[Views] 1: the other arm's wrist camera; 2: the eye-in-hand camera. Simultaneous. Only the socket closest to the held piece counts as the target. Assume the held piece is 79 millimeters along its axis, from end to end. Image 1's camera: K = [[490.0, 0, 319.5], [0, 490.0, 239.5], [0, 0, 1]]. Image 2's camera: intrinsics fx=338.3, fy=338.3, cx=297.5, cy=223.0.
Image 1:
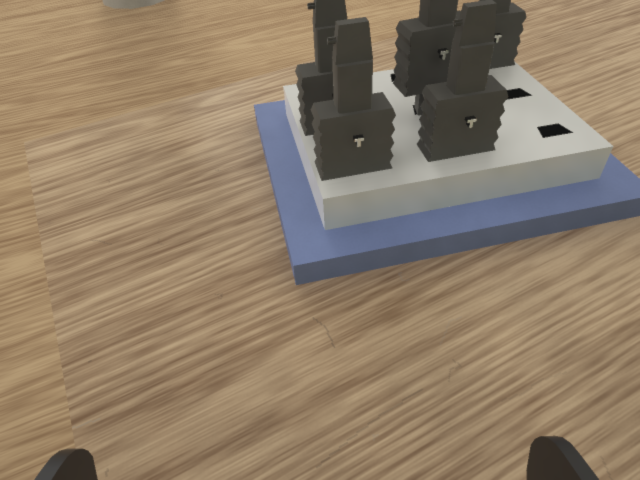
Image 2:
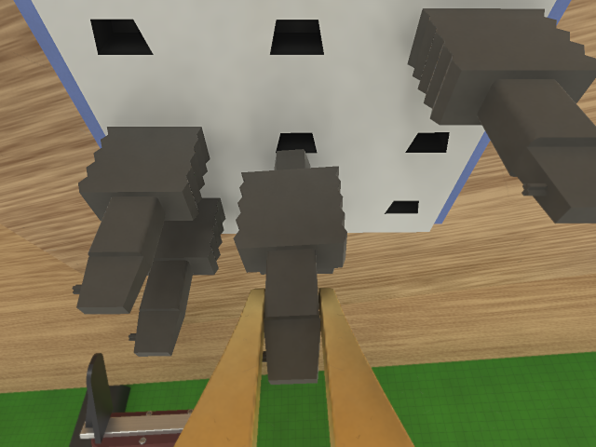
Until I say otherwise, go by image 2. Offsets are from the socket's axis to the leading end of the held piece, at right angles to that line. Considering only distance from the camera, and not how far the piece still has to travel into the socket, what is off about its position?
It is too far from the camera
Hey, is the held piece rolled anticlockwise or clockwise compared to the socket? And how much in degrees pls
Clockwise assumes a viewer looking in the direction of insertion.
anticlockwise, 5°
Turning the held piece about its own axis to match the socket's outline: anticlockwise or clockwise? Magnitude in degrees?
clockwise, 5°
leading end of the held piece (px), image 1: x=426, y=109
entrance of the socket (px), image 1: x=426, y=107
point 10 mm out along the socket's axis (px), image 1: x=428, y=90
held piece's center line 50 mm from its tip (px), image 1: x=438, y=8
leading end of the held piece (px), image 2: x=291, y=157
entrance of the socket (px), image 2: x=296, y=143
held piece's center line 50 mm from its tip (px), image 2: x=292, y=274
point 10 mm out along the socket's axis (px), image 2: x=296, y=161
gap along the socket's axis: 2 mm
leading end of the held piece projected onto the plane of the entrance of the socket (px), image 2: x=291, y=153
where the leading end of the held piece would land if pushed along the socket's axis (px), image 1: x=426, y=113
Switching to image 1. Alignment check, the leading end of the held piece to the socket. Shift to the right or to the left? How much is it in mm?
0 mm
